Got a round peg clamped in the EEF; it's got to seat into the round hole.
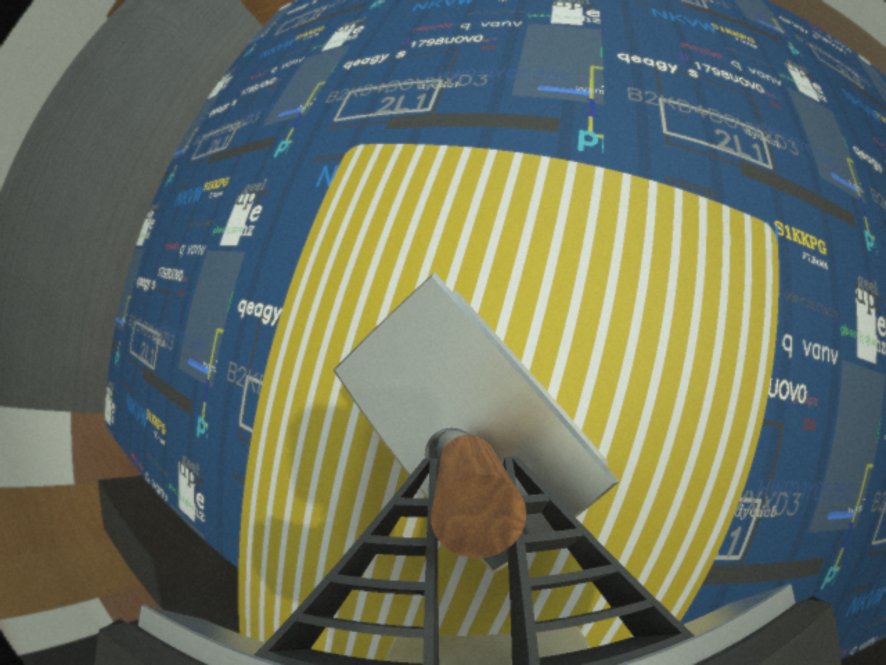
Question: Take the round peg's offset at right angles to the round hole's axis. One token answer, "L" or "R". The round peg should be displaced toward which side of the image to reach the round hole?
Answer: L
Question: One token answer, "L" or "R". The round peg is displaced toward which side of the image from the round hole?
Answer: R
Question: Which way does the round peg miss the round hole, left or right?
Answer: right
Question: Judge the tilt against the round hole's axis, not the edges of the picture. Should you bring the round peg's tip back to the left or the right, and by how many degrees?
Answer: The right, 14.5°
